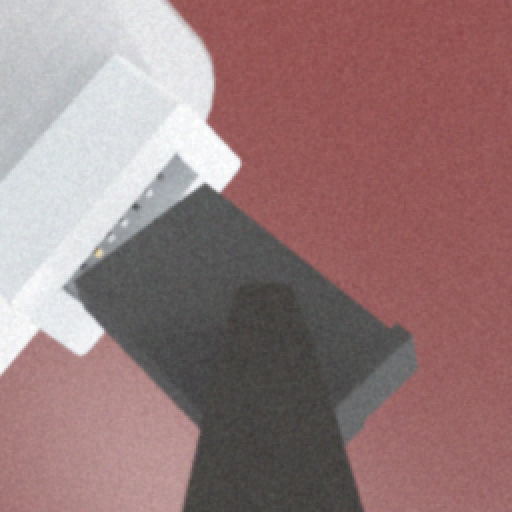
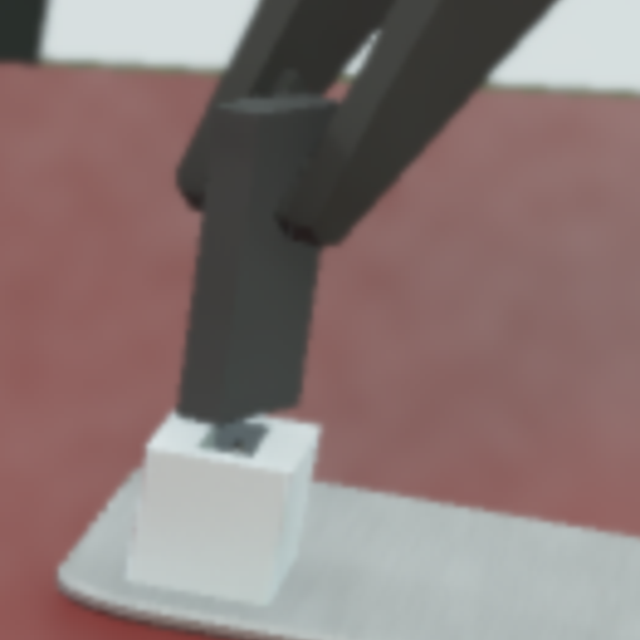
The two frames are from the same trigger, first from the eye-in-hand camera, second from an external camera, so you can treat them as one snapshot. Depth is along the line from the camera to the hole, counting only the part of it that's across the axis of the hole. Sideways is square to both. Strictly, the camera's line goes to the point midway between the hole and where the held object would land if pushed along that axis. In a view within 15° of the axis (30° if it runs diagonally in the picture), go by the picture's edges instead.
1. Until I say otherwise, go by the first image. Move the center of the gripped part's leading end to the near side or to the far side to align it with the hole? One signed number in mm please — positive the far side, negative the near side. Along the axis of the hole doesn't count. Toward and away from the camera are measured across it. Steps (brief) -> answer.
The first image: tip at [144, 242], hole at [132, 230]
The second image: tip at [237, 413], hole at [235, 436]
Let g be the gap along the axis, d the offset away from the first image's camera, and s the offset downward in the first image
s ≈ 0.1 mm
In the first image it looks 1.8 mm out along the axis: 0.75 g + 0.67 d = 1.8
In the second image it looks -0.1 mm across the axis (right is positive): -1.0 d + 0.1 s = -0.1
Solving: g = 2.3 mm, d = 0.1 mm
Final answer: -0.1
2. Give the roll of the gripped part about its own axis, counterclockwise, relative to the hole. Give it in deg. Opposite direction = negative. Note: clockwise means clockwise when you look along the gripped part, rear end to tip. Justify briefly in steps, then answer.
Across its tip, its midline runs from [77, 293] to [207, 194]
Matched to the hole, that would run from [88, 309] to [198, 177]
So it's rolled about 20° clockwise
Final answer: -20
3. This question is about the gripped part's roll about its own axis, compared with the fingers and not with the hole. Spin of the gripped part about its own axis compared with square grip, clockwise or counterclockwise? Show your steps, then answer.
Across its tip, its midline runs from [77, 293] to [207, 194]
Square in the fingers, that would run from [74, 282] to [209, 205]
So it's rolled about 11° counterclockwise
Final answer: Counterclockwise
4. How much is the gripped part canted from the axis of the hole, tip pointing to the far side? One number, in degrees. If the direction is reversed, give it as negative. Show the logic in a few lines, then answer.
Tip at [144, 242]
20 mm back along its center line: [272, 358]
If it were straight, that would be at [268, 355]
The difference has a component of 5.0 px to the far side
At about 6.27 px/mm, that's 5.0 / 6.27 = 0.8 mm
Its rear end leans asin(0.8 / 20) = 2° that way, so its tip points to the near side
Final answer: -2
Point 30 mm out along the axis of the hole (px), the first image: [326, 406]
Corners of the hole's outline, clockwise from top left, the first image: [176, 152], [199, 175], [88, 309], [60, 288]
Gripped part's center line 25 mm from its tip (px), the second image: [274, 147]
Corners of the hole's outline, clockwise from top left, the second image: [218, 416], [272, 426], [252, 457], [196, 447]
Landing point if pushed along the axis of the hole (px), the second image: [233, 436]
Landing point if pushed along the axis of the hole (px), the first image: [132, 231]
